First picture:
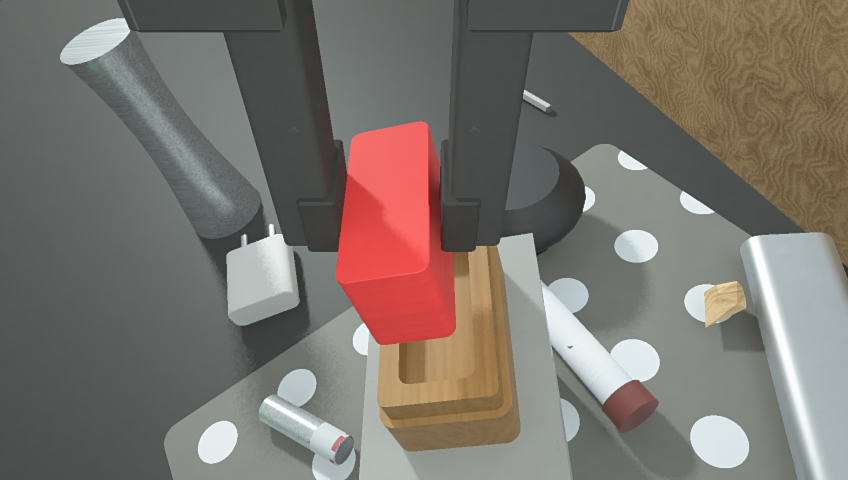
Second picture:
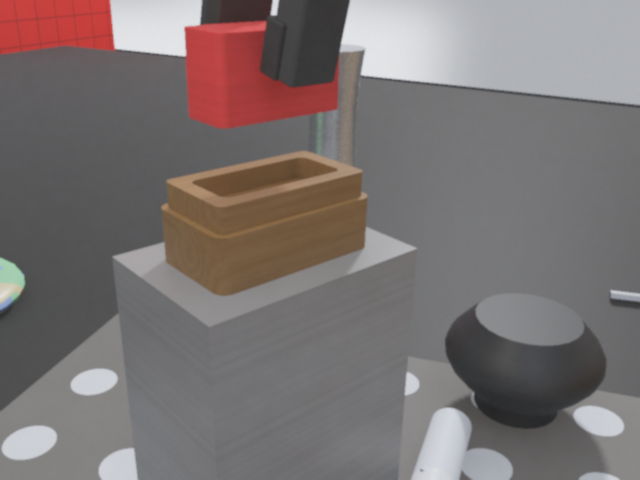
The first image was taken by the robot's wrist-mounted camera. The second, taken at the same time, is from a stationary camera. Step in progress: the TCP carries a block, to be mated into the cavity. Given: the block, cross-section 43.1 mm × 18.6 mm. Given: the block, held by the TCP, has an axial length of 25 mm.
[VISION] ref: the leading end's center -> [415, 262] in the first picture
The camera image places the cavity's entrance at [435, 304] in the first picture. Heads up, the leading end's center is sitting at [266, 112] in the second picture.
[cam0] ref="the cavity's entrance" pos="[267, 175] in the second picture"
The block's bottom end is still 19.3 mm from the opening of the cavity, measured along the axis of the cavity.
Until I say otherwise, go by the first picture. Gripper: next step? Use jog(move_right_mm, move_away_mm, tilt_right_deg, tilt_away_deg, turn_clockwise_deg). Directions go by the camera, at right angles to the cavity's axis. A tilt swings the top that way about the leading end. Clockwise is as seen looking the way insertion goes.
jog(0.3, -0.1, 0, 0, 0)
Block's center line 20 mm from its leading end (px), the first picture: [392, 208]
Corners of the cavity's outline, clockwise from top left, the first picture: [402, 246], [467, 235], [475, 376], [398, 385]
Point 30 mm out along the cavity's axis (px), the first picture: [404, 235]
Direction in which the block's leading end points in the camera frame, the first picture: [0.24, 0.61, 0.75]
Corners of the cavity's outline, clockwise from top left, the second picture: [188, 181], [302, 156], [341, 170], [225, 199]
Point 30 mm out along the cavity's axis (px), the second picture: [266, 76]
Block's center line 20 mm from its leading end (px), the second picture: [265, 42]
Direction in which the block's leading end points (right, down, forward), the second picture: [-0.02, 0.92, 0.40]
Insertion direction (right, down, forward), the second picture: [-0.02, 0.92, 0.40]
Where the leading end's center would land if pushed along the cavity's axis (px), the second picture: [266, 175]
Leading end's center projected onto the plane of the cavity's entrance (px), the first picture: [434, 305]
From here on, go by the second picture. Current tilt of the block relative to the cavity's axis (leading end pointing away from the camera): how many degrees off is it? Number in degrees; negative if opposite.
0
